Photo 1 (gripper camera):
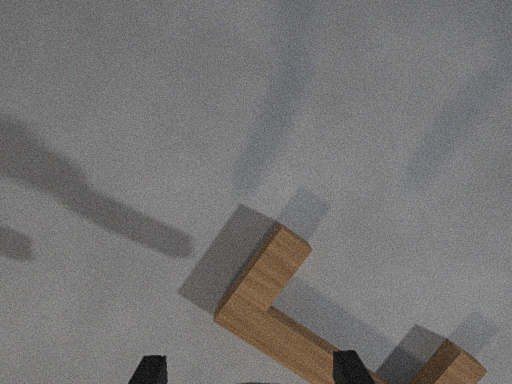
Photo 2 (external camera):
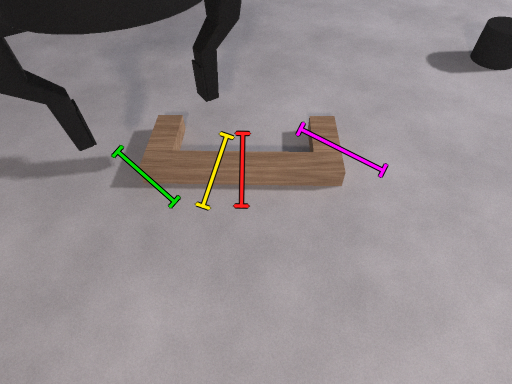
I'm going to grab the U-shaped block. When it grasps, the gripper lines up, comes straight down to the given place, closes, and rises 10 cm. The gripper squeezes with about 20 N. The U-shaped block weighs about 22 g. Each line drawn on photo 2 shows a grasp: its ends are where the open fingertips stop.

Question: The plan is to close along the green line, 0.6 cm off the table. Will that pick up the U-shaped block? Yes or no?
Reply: No

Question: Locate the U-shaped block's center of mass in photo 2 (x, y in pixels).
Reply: [243, 156]
